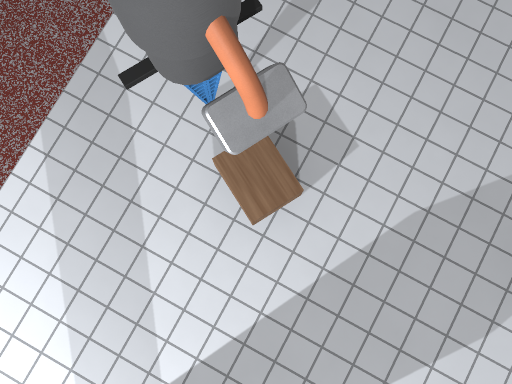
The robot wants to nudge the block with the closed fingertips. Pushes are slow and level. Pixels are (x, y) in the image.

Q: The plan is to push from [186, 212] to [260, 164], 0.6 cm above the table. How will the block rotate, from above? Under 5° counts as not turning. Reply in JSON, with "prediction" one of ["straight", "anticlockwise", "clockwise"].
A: {"prediction": "clockwise"}
